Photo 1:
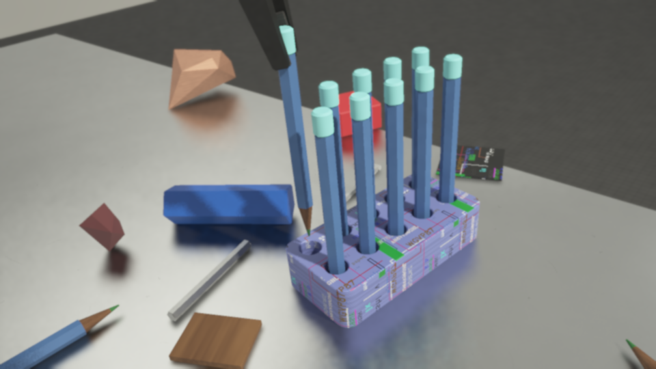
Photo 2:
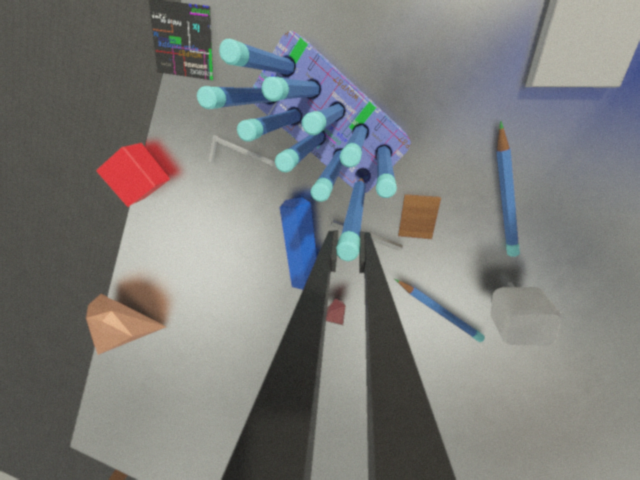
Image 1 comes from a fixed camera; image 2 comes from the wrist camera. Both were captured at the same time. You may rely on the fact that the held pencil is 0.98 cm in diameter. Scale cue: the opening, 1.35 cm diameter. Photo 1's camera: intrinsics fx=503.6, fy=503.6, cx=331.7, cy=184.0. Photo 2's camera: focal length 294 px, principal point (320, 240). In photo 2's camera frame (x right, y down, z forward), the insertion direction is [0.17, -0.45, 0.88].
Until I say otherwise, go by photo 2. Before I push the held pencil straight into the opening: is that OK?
Yes. It's lined up and straight, so slide it straight in.

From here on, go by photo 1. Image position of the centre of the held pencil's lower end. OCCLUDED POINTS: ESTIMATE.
(309, 235)

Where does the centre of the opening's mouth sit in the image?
(310, 247)

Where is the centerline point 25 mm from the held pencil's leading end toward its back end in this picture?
(304, 200)

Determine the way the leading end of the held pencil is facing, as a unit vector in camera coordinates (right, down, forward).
[0.08, 0.85, 0.53]

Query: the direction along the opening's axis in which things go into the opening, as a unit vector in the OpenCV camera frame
[0.08, 0.85, 0.53]

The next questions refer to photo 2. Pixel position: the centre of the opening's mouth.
(362, 176)

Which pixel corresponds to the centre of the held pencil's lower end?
(361, 178)

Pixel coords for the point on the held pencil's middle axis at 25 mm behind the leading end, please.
(359, 188)

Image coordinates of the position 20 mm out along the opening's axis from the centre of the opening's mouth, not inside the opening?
(361, 183)

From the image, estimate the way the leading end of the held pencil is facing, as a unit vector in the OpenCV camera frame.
[0.17, -0.45, 0.88]

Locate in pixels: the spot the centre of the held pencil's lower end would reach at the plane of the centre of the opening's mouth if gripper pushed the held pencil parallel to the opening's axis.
(361, 176)

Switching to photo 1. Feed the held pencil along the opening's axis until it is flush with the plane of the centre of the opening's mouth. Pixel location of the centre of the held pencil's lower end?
(310, 246)

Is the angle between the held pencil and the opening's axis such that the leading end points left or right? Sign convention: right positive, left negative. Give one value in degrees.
0
